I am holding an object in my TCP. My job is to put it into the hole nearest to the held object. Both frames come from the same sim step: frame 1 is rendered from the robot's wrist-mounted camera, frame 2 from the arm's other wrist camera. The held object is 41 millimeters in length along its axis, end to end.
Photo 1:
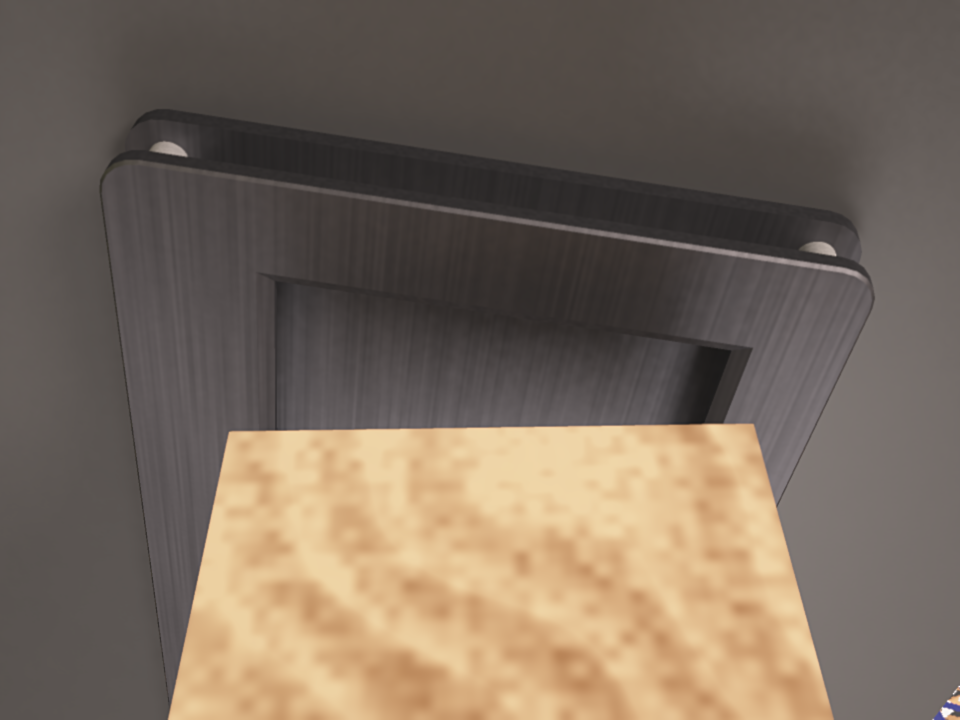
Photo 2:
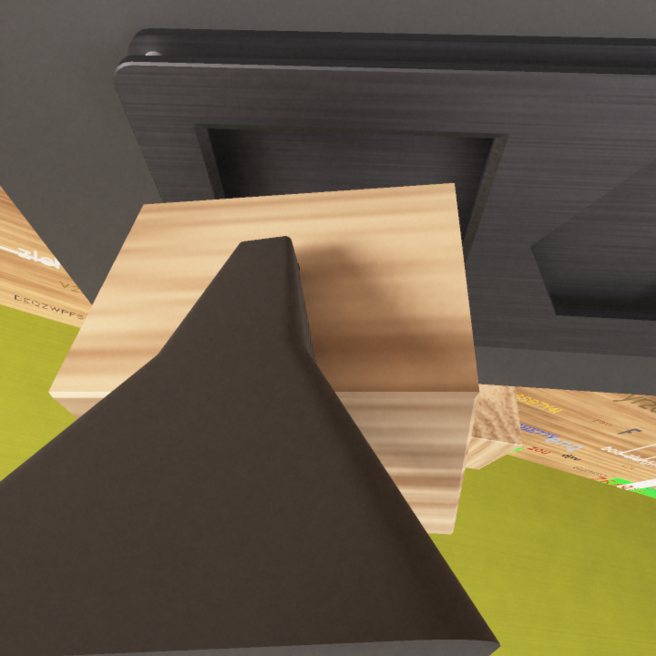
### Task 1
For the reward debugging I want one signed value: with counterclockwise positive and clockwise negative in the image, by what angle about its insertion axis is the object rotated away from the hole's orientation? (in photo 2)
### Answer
8°
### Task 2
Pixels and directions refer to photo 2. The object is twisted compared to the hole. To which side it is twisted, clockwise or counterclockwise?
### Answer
Counterclockwise
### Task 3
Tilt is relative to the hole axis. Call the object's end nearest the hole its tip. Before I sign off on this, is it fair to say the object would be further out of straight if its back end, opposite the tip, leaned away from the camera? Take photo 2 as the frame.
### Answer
No
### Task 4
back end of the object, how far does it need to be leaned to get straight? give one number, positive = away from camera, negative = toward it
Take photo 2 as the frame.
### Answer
+6°
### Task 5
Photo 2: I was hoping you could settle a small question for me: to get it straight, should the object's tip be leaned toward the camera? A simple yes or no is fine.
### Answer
Yes
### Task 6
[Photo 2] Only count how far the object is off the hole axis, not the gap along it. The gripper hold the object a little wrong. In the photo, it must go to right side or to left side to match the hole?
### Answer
Right side
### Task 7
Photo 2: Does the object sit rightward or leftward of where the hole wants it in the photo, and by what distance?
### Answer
Leftward, 5 mm
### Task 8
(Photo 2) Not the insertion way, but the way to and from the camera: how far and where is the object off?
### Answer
3 mm too close to the camera
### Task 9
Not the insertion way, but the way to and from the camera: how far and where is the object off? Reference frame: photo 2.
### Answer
3 mm too close to the camera
